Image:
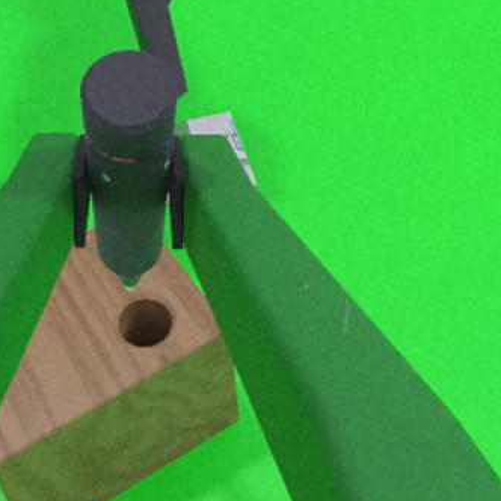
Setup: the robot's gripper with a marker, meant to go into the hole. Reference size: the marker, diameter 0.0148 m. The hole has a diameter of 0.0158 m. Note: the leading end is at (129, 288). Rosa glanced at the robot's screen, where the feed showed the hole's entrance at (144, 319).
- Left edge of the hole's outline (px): (117, 326)
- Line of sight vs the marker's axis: 16 degrees
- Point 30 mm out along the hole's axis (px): (130, 255)
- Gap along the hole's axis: 25.4 mm

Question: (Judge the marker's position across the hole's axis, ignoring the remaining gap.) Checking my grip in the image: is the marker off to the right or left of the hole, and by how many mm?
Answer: Left, 2.0 mm

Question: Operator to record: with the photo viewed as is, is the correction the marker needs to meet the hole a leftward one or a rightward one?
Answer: Rightward

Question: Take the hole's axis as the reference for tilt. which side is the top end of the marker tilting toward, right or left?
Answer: right

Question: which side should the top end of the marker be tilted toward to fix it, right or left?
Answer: left

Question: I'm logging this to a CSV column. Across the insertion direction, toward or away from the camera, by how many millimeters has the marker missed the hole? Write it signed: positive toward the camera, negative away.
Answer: 6.7

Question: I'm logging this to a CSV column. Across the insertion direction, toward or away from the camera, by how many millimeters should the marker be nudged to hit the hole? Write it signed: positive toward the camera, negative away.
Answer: -6.7

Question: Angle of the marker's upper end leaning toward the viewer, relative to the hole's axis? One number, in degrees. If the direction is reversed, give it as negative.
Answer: 20

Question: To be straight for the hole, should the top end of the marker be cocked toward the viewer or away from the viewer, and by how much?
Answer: Away from the viewer, 20°
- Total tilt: 20 degrees
